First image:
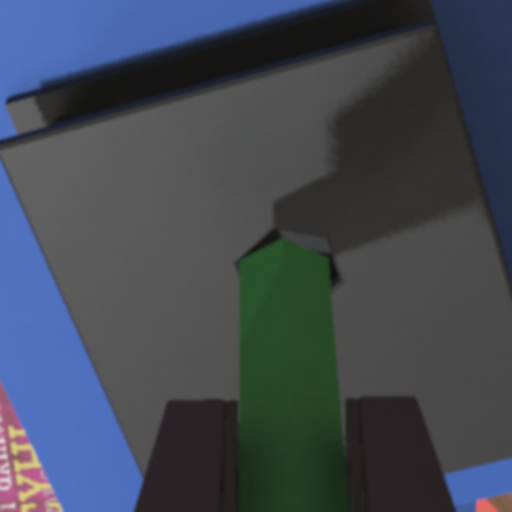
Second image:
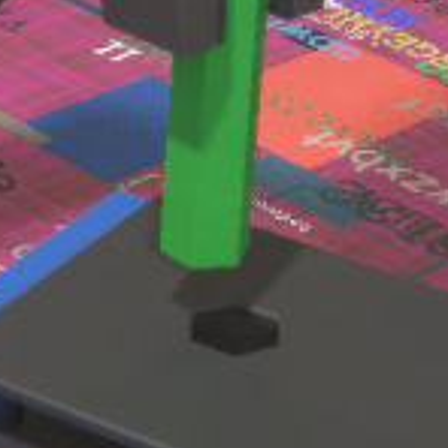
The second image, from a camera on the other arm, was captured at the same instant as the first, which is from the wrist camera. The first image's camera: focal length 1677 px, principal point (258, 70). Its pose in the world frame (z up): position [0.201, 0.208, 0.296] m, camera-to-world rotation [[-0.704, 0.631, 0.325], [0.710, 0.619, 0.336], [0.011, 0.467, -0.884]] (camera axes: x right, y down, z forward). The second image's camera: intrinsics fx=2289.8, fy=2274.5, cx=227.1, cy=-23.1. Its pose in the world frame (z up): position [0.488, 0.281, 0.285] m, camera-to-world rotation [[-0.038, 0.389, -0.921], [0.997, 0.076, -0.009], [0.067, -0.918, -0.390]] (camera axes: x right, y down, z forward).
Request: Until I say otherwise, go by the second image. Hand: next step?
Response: Twist the gripped piece 15.7° counterclockwise, as seen from its back end. Move the gripped piece 4 mm right and 3 mm closer to the camera. Then guide it straight in.
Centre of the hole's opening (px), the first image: (289, 272)
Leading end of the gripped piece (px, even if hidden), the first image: (284, 277)
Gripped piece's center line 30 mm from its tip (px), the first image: (292, 482)
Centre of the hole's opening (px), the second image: (234, 327)
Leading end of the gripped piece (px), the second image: (204, 250)
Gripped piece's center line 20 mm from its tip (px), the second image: (216, 89)
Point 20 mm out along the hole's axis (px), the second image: (247, 169)
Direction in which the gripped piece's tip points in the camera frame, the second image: [-0.07, 0.92, 0.39]
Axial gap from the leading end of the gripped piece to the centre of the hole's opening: 8 mm
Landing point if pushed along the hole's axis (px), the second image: (200, 311)
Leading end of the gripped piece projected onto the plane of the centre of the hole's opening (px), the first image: (282, 234)
